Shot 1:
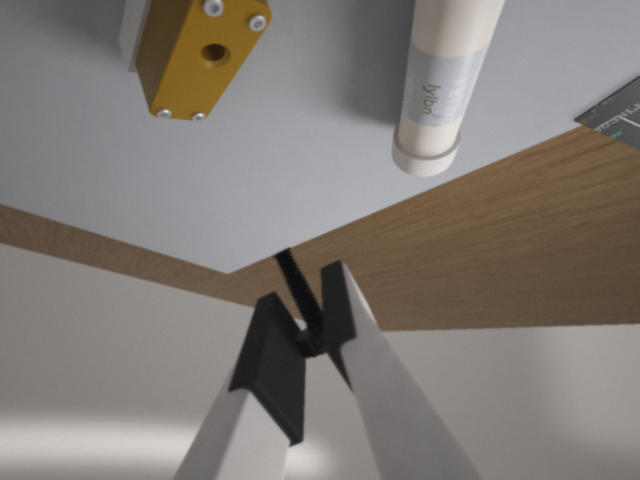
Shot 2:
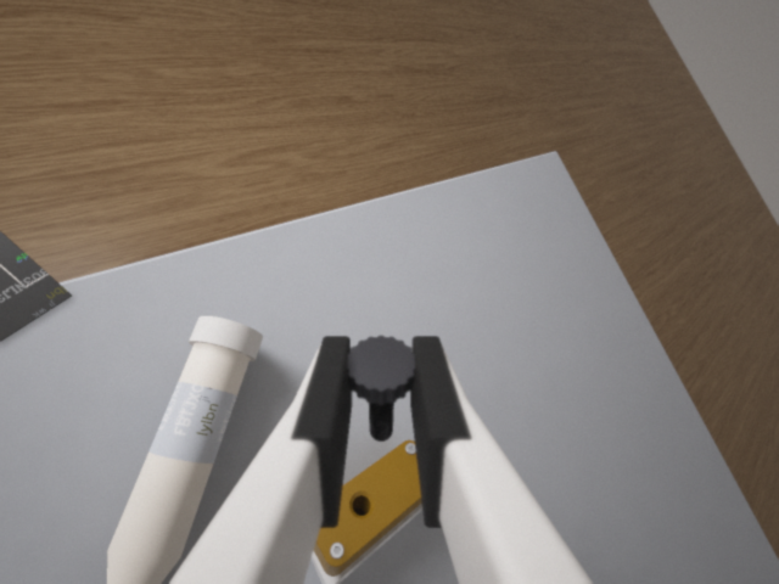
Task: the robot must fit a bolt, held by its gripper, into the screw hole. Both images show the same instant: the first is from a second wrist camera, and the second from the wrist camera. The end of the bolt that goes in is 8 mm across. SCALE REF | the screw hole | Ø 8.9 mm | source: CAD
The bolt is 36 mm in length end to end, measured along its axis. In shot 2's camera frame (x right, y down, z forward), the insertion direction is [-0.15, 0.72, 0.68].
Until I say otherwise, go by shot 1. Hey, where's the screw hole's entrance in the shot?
(214, 56)
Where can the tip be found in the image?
(280, 251)
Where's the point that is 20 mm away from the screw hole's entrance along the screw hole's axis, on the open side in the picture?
(230, 107)
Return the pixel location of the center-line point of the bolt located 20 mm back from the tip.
(306, 302)
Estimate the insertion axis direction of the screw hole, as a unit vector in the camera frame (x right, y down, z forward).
[-0.30, -0.95, 0.05]
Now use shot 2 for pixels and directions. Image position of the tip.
(381, 431)
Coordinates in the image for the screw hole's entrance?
(361, 504)
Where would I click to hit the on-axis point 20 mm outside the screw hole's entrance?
(366, 489)
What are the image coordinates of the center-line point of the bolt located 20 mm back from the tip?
(381, 395)
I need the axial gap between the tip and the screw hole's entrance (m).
0.0753
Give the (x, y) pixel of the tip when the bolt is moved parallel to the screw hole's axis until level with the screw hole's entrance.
(357, 504)
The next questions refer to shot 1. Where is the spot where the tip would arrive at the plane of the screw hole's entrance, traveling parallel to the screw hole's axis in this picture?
(218, 54)
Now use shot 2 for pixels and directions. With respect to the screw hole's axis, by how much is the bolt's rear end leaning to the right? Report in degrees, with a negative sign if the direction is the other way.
-9.2
